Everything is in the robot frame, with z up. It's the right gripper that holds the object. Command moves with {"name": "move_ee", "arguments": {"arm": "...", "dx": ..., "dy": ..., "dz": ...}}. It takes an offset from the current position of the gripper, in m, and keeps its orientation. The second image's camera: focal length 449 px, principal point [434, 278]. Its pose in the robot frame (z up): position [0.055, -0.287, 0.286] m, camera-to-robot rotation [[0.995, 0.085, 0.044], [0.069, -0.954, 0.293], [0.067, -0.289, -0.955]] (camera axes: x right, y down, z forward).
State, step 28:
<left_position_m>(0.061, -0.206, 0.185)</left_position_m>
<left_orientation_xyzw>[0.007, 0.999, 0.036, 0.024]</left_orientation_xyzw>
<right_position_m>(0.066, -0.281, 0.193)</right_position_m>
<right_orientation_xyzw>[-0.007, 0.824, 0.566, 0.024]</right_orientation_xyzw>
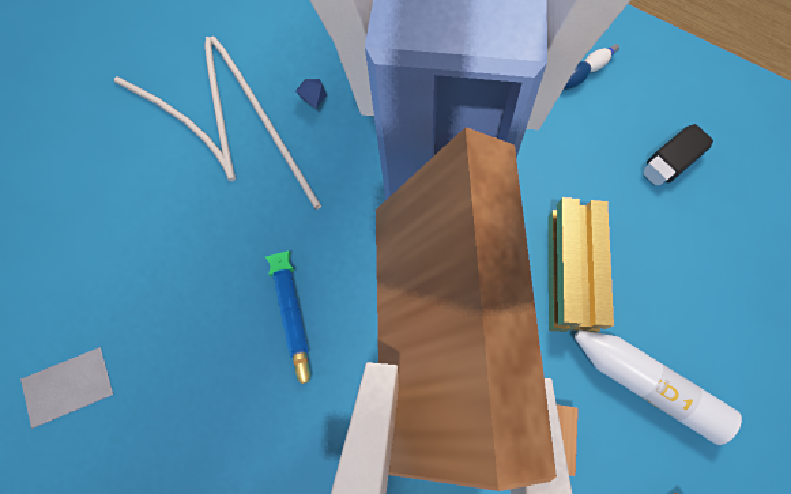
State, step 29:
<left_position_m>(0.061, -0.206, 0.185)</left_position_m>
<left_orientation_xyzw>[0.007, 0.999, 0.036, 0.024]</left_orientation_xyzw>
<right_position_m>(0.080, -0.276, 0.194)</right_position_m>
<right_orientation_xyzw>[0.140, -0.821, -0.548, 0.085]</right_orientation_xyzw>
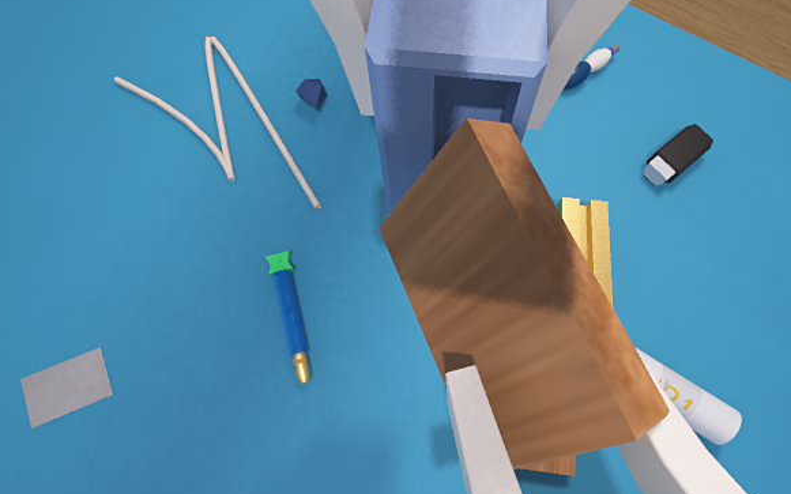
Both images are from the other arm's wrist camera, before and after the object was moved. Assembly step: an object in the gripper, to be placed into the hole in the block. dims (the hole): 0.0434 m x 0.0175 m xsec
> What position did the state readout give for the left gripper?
(0.061, -0.206, 0.185)
